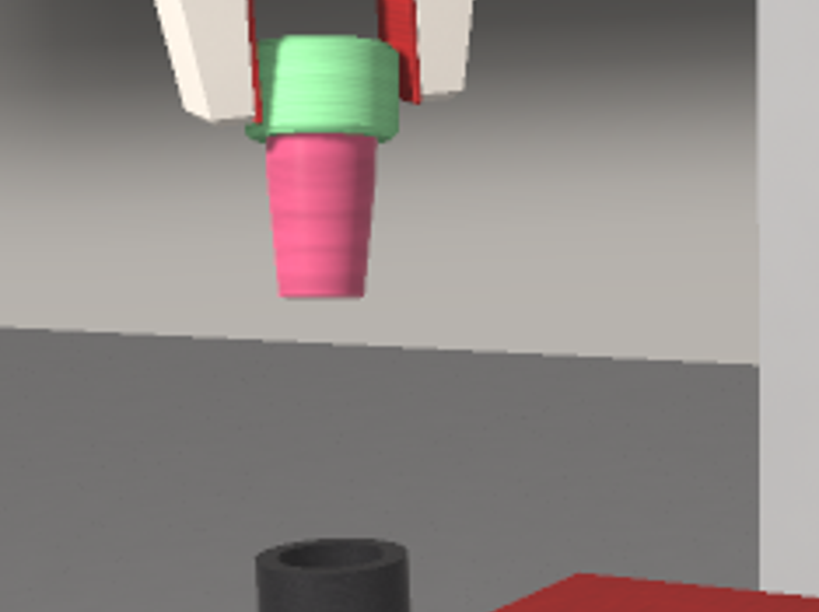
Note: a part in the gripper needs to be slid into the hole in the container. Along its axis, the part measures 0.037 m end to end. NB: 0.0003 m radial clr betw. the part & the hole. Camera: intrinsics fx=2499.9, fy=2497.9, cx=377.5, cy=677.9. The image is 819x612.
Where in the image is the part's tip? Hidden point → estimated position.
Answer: (321, 297)

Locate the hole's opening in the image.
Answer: (331, 555)

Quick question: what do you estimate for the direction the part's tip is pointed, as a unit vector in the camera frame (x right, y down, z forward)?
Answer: [0.00, 0.99, 0.11]

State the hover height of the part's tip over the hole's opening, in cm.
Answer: 3.95 cm

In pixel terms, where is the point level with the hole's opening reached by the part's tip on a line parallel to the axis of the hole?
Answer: (335, 553)

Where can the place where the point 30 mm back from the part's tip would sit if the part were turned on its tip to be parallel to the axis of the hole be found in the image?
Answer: (310, 92)

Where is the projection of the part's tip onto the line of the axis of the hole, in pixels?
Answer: (317, 298)

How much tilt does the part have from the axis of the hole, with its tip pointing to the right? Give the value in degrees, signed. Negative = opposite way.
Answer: -3

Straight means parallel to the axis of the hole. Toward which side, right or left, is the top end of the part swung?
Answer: right

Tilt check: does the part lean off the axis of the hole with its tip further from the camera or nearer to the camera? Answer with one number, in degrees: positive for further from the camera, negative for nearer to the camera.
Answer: -10

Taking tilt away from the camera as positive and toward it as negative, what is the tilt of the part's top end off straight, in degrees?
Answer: +10°

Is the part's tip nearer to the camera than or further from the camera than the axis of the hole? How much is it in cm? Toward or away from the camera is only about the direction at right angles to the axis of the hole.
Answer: Can't tell exactly from this view: somewhere between 0.80 cm nearer and 0.30 cm further. A closer look or another angle would help.

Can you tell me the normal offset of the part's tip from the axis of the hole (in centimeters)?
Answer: 0.11 cm
